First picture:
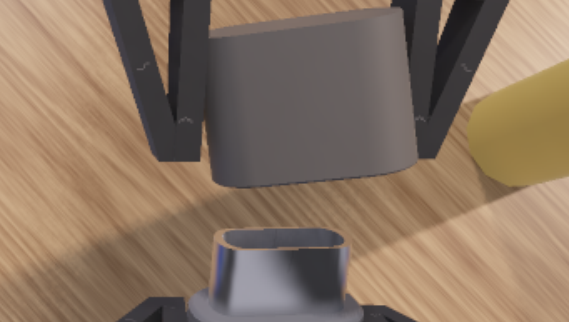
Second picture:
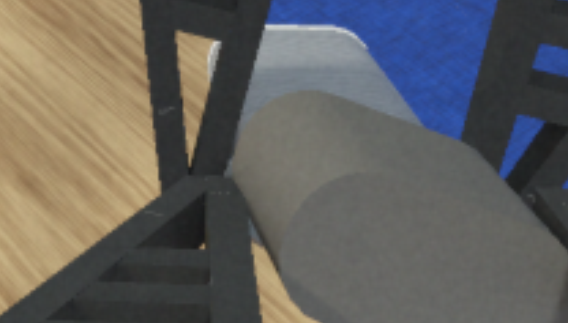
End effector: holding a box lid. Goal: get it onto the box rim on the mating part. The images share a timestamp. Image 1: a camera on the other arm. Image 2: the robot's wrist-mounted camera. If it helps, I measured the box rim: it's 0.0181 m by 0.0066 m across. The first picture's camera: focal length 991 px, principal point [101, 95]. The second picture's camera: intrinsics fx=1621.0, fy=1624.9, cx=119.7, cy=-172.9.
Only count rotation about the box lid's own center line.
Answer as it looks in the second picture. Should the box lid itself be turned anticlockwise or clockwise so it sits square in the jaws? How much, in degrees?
22 deg anticlockwise

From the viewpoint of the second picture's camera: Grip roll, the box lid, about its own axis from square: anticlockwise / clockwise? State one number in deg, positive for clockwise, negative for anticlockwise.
22

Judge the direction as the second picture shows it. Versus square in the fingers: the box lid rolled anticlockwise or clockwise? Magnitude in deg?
22 deg clockwise

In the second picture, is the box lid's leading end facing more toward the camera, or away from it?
away
